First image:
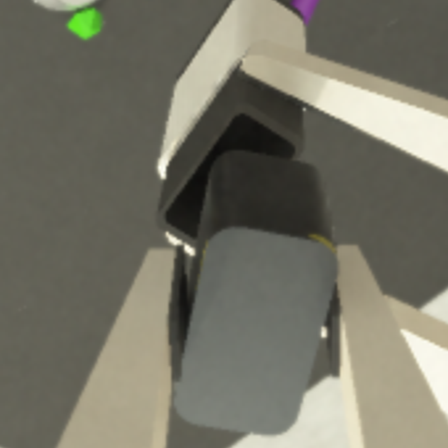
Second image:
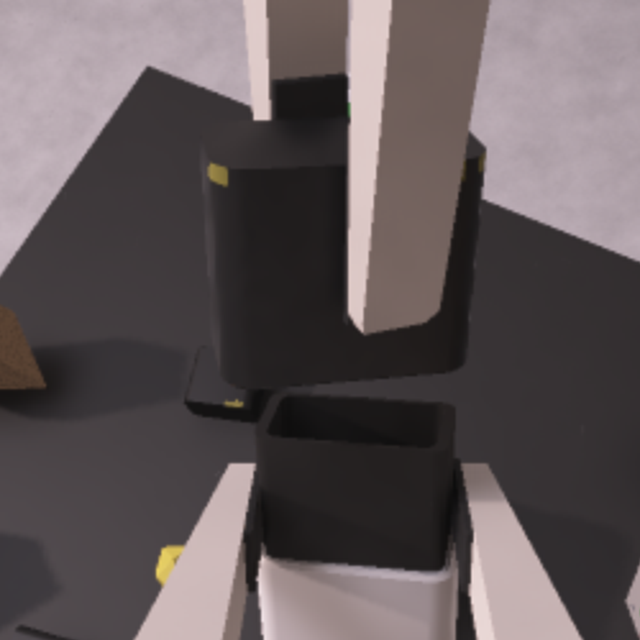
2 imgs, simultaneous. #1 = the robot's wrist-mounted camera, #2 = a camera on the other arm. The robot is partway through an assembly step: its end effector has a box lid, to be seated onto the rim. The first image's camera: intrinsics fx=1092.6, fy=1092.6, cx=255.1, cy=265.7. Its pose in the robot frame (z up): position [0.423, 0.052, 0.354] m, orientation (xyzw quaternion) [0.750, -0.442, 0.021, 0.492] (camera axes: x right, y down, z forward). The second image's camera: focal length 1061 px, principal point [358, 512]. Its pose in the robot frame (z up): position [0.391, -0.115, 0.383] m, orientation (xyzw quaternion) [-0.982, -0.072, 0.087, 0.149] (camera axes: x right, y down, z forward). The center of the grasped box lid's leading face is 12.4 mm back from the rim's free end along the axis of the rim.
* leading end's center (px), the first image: [252, 247]
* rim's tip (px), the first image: [228, 184]
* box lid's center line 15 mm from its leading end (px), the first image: [253, 300]
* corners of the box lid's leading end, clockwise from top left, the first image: [215, 144], [330, 166], [285, 340], [179, 322]
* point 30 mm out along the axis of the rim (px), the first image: [220, 289]
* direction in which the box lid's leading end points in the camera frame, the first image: [-0.01, -0.47, 0.88]
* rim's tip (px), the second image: [356, 420]
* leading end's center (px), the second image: [337, 349]
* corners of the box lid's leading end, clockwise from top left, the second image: [208, 329], [435, 311], [474, 372], [224, 394]
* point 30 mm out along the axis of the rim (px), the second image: [351, 183]
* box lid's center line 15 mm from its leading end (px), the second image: [339, 224]
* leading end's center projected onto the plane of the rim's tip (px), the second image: [340, 441]
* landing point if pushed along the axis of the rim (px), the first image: [253, 207]
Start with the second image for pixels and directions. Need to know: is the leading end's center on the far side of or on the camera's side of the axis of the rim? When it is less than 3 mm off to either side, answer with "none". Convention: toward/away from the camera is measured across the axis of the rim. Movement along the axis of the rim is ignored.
camera's side
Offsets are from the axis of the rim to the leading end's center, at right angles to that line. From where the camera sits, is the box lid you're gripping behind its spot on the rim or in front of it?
In front
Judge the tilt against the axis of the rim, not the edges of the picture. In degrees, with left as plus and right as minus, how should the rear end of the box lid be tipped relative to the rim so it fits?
+2°
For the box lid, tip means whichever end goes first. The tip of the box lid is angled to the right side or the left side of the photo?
It is angled to the left side.
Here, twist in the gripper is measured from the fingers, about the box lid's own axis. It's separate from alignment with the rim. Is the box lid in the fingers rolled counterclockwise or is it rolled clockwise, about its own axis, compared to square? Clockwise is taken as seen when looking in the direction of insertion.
clockwise
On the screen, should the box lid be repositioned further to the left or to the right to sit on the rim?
It should be repositioned further to the right.
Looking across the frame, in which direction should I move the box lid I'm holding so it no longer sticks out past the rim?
To the right.
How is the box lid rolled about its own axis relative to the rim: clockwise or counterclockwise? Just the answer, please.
counterclockwise
